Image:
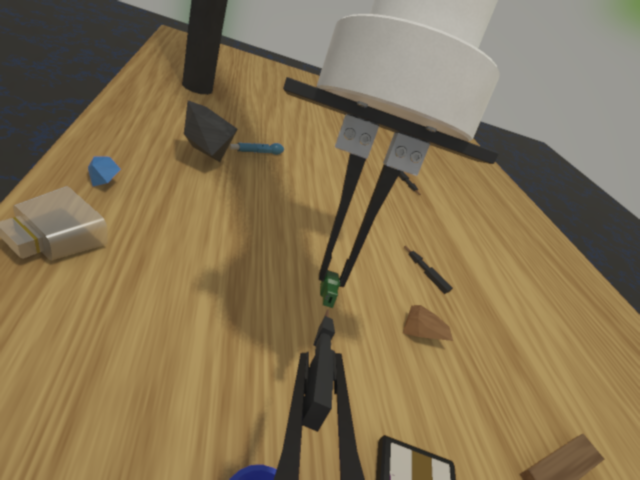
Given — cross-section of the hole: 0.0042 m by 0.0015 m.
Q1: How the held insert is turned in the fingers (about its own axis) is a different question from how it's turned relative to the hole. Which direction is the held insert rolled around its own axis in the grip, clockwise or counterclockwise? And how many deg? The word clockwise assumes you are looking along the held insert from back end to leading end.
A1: Unclear from this view: probably between 55 degrees clockwise and 19 degrees clockwise. A closer look or another angle would help.

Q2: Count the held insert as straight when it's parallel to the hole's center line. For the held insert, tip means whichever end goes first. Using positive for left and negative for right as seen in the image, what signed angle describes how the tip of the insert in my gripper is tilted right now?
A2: -3°

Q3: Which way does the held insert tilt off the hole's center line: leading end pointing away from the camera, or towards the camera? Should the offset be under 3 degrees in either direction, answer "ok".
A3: ok

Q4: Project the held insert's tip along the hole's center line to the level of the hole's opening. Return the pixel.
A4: (326, 299)

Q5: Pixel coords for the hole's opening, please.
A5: (330, 300)

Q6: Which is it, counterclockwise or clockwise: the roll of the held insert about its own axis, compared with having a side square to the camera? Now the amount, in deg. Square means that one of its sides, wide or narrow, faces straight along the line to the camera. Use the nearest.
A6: Hard to tell from this view: probably between 37 degrees clockwise and 1 degree clockwise. A closer look or another angle would help.

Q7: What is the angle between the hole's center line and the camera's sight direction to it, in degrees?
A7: 28

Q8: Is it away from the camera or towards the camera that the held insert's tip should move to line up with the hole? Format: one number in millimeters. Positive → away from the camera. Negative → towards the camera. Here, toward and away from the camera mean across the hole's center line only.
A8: 0.5

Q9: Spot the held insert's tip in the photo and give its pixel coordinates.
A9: (326, 312)

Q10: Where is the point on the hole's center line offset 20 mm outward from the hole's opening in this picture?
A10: (330, 320)

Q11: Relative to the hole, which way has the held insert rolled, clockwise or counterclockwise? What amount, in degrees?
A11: Can't tell exactly from this view: somewhere between 31 degrees clockwise and 4 degrees counterclockwise. A closer look or another angle would help.

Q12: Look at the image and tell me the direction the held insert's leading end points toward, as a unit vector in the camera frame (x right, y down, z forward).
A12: [0.07, -0.30, 0.95]
